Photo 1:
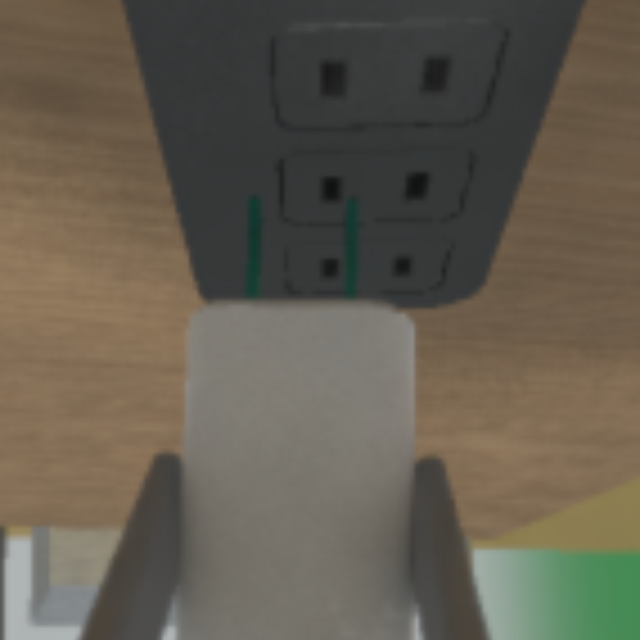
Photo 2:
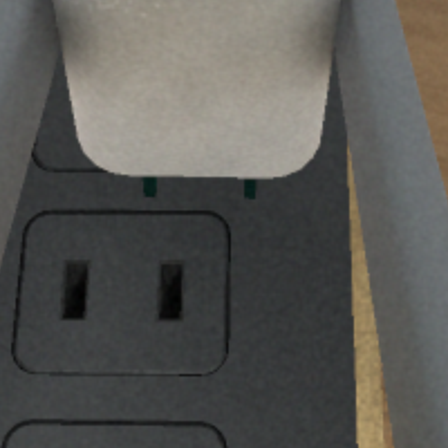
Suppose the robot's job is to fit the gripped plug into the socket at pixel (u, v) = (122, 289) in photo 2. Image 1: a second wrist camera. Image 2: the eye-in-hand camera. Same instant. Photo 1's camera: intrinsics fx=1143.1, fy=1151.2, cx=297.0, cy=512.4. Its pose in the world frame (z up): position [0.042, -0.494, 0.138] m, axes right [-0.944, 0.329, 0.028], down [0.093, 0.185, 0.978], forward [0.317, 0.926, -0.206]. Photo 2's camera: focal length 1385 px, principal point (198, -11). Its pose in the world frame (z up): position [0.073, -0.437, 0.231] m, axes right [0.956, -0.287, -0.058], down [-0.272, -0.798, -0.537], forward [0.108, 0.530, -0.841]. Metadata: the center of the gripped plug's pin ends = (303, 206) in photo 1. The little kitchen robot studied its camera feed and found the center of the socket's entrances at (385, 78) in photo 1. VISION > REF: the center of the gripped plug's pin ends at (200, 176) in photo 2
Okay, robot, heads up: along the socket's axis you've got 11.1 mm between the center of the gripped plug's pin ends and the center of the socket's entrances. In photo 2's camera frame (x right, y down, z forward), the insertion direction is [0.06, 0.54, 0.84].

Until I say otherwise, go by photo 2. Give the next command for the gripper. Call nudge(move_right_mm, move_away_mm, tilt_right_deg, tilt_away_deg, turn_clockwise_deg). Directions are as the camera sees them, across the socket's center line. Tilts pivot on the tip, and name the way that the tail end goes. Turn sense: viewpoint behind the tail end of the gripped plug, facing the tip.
nudge(-12.9, -8.5, -3, 1, 0)
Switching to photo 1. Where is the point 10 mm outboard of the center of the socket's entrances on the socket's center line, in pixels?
(388, 152)
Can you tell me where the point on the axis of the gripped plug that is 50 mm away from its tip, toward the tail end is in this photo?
(295, 582)
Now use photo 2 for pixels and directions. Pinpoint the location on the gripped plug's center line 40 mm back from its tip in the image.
(197, 14)
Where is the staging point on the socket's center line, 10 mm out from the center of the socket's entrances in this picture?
(114, 261)
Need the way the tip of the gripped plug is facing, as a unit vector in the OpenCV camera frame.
[0.01, 0.54, 0.84]
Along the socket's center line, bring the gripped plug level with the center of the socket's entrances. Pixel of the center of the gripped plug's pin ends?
(205, 211)
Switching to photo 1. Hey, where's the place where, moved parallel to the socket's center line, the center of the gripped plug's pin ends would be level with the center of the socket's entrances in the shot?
(301, 129)
